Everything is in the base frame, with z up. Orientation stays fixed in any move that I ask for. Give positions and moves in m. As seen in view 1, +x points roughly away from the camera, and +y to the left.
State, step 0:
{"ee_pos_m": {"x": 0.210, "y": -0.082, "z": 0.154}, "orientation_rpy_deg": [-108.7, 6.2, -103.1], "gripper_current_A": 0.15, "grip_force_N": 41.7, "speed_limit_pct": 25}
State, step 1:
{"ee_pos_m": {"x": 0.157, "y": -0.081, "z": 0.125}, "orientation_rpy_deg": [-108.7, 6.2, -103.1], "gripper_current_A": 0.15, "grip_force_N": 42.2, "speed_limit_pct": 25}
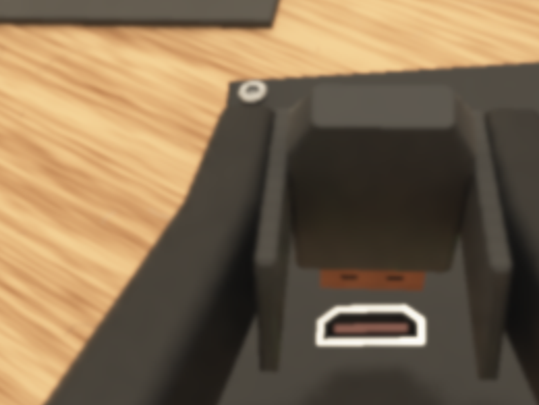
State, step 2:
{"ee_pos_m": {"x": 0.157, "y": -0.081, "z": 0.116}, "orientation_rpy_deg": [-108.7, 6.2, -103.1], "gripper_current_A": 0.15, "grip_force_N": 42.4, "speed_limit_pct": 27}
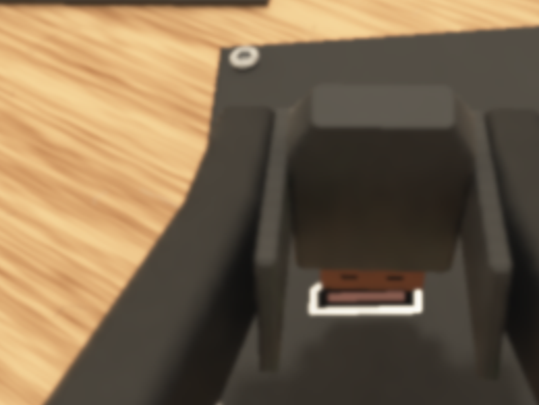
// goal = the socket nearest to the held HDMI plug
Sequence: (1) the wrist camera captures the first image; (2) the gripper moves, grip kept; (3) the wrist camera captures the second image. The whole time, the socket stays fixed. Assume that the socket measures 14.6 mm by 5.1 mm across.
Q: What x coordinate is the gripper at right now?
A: 0.157

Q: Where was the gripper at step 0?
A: {"x": 0.210, "y": -0.082, "z": 0.154}
